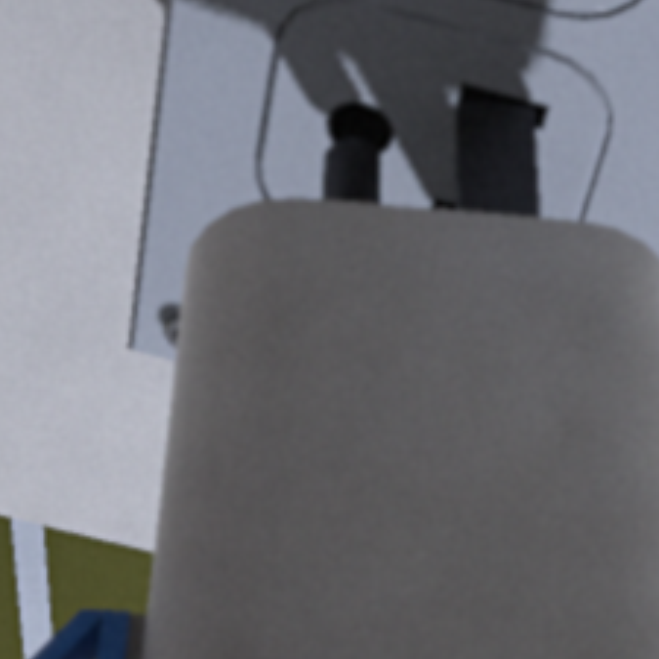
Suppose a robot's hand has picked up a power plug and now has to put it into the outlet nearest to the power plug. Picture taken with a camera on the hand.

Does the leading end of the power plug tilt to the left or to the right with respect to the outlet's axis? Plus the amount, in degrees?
left, 11°
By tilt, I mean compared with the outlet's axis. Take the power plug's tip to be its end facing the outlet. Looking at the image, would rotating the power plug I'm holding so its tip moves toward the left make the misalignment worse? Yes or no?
Yes
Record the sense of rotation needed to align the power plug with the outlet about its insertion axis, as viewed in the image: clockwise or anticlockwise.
clockwise
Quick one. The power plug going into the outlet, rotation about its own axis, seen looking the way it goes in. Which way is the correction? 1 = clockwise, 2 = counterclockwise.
1
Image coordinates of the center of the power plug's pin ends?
(423, 162)
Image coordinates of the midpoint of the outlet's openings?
(427, 148)
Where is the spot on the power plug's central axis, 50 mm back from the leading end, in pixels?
(423, 652)
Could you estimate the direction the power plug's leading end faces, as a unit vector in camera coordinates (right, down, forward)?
[0.00, -0.74, 0.67]
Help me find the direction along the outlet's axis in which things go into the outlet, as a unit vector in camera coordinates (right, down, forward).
[0.20, -0.70, 0.68]
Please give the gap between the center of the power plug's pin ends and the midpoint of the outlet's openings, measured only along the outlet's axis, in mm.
1.8 mm
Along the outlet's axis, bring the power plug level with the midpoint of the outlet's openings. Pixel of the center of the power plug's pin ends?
(427, 148)
